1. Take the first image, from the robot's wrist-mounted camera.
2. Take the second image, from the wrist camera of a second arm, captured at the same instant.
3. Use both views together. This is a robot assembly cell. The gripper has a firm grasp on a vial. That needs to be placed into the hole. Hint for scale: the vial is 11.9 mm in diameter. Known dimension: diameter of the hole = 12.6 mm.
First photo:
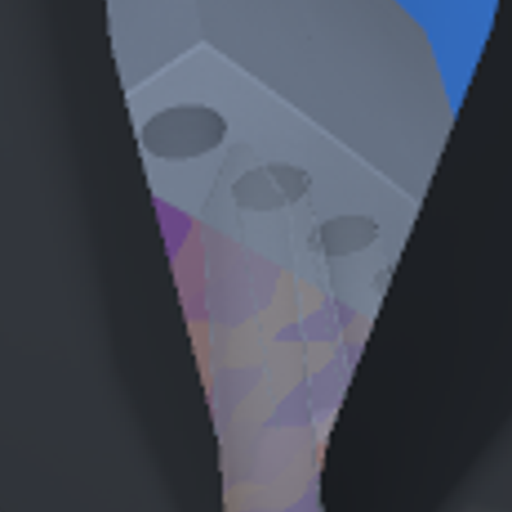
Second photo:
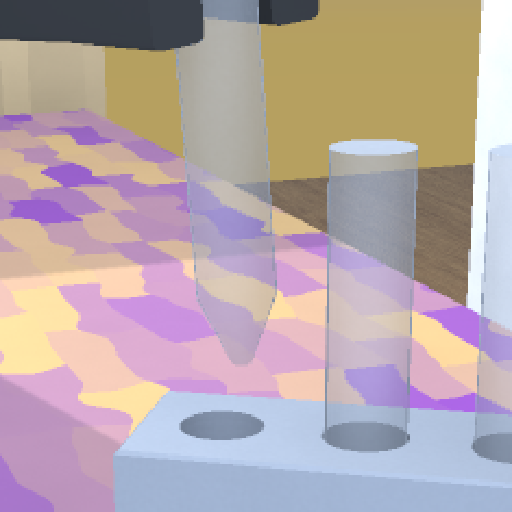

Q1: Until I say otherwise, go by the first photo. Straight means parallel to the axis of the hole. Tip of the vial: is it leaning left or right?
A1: Right.
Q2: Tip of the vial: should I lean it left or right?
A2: Left.
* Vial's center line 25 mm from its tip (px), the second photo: (229, 201)
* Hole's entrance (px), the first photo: (183, 132)
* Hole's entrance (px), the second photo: (221, 425)
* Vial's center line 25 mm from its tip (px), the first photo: (253, 301)
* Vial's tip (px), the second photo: (241, 362)
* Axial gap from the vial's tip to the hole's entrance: 7.3 mm
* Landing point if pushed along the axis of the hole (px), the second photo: (241, 407)
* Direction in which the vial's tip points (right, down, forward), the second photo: [0.10, 0.92, 0.38]
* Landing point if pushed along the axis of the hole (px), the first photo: (232, 108)
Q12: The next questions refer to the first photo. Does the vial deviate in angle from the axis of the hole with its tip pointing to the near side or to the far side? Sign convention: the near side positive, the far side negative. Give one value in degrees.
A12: -1
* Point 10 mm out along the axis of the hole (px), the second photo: (221, 361)
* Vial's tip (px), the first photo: (240, 148)
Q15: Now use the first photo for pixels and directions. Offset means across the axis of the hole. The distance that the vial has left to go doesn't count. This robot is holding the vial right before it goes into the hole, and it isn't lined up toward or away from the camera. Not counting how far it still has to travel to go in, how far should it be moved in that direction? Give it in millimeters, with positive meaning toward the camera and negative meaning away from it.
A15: -3.5 mm
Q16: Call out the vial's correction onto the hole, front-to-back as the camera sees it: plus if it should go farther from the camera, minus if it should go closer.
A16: +3.5 mm
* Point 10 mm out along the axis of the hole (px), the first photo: (192, 187)
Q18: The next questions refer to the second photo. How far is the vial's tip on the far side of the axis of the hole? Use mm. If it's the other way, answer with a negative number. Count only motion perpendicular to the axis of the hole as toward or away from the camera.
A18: 7.7
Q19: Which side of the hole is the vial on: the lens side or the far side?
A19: the far side
